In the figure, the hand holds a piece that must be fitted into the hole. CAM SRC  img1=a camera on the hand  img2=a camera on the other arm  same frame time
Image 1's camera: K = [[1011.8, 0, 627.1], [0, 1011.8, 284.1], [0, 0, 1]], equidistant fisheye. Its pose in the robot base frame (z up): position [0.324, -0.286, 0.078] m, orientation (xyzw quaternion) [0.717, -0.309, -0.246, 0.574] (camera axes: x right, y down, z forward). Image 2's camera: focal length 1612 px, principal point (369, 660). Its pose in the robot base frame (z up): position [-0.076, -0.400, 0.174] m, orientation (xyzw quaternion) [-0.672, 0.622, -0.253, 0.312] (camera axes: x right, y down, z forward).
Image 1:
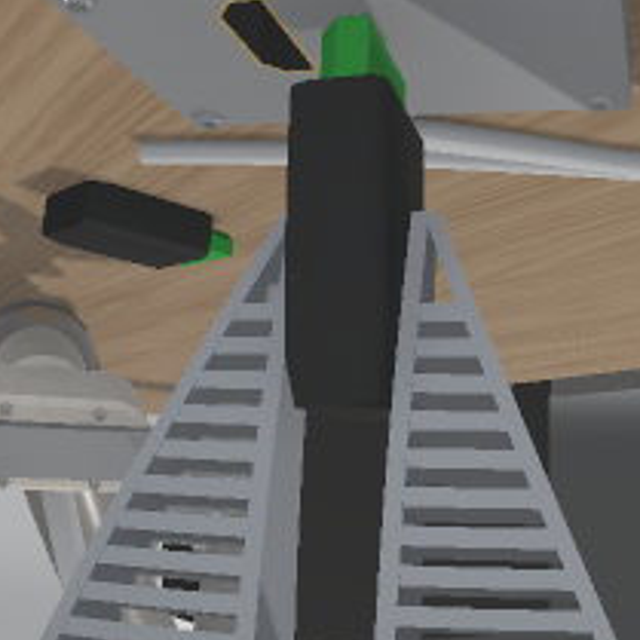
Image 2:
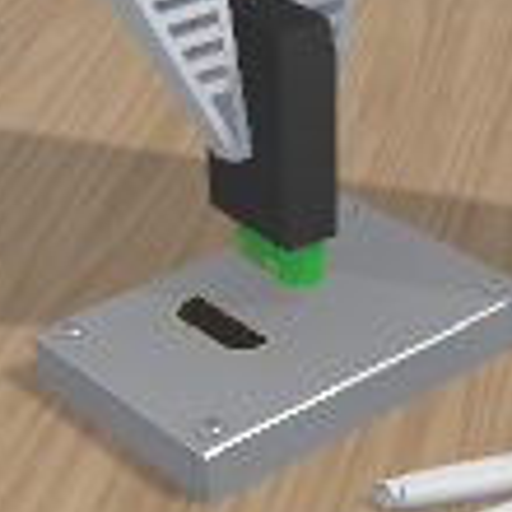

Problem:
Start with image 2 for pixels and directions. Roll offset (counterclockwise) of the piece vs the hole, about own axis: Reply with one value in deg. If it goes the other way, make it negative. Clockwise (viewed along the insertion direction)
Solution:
-3
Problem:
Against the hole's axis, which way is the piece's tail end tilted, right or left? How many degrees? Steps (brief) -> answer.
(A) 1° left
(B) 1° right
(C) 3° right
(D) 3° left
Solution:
Tip at (273, 263)
30 mm back along its center line: (269, 115)
If it were straight, that would be at (259, 117)
The difference has a component of 9.9 px right
At about 5.39 px/mm, that's 9.9 / 5.39 = 1.8 mm
Its tail end leans asin(1.8 / 30) = 3° that way, so its tip points left
So: C
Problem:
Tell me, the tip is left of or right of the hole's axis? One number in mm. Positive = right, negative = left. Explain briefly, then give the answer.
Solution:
Tip at (273, 263), hole at (218, 325)
Gap along the axis ≈ 5.3 mm
Pushed straight in, it lands at (276, 286)
Its miss has a component of 61.9 px right
Scale that way ≈ 5.08 px/mm
Offset = 61.9 / 5.08 = 12.2 mm
So: 12.2
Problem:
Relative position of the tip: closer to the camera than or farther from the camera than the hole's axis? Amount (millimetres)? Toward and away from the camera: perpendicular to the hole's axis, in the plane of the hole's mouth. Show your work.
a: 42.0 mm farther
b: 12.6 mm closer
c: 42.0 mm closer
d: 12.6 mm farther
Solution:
Image 2: tip at (273, 263), hole at (218, 325)
Image 1: tip at (363, 52), hole at (265, 38)
Let g be the gap along the axis, d the offset away from image 2's camera, and s the offset to the right in image 2
s ≈ 12.2 mm
In image 2 it looks 10.8 mm out along the axis: 0.86 g + 0.51 d - 0.01 s = 10.8
In image 1 it looks 0.3 mm out along the axis: 0.9 g - 0.42 d + 0.07 s = 0.3
Solving: g = 5.2 mm, d = 12.6 mm
So: d
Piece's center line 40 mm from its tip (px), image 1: (361, 336)
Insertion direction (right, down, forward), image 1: [0.00, -0.98, 0.22]
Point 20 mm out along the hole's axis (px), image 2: (206, 231)
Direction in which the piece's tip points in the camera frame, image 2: [-0.01, 0.75, 0.66]
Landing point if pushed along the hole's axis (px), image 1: (366, 19)
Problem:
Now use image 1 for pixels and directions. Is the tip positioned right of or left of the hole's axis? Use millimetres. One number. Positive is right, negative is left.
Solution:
14.5
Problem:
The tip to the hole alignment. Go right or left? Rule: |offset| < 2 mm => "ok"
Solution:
Left
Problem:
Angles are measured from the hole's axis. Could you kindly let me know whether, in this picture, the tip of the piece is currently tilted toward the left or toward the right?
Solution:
The tip is tilted toward the left.
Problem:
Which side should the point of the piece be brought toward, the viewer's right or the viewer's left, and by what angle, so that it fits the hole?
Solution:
The viewer's right, 4°
